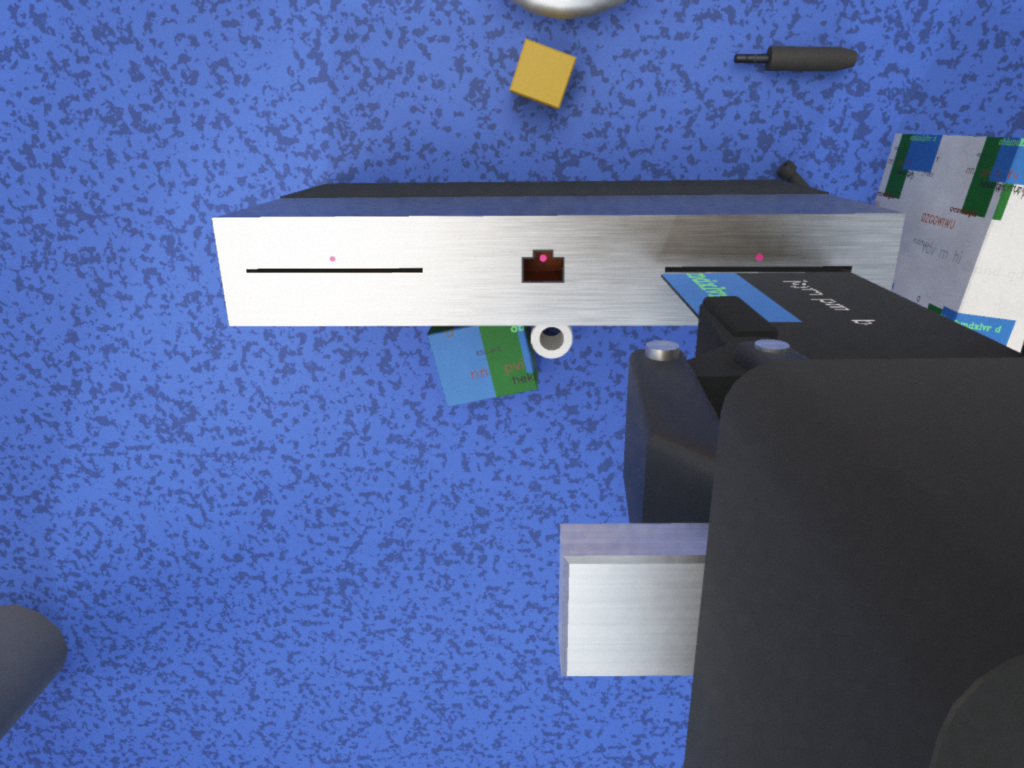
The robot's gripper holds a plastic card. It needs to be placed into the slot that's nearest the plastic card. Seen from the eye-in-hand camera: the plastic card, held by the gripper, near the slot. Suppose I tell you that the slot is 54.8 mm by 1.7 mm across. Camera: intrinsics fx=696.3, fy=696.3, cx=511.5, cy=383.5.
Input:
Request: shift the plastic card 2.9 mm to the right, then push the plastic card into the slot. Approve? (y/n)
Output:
No. Tilt the plastic card's tail end 2° to the left, pivoting on its leading end. Then make that move, and slide it straight in.
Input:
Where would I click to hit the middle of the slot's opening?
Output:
(757, 269)
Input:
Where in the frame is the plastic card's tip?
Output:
(755, 274)
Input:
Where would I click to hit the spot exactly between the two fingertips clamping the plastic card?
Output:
(877, 347)
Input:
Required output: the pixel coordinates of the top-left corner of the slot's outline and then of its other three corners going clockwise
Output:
(667, 266), (849, 266), (849, 271), (667, 272)
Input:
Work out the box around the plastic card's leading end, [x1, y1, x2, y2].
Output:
[665, 271, 844, 276]
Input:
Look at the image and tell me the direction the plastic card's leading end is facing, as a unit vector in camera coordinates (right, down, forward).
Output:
[0.01, -0.36, 0.93]
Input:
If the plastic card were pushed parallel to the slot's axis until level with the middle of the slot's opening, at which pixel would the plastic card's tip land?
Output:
(748, 269)
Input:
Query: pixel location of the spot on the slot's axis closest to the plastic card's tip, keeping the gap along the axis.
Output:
(765, 274)
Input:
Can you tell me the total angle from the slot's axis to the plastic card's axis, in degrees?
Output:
2
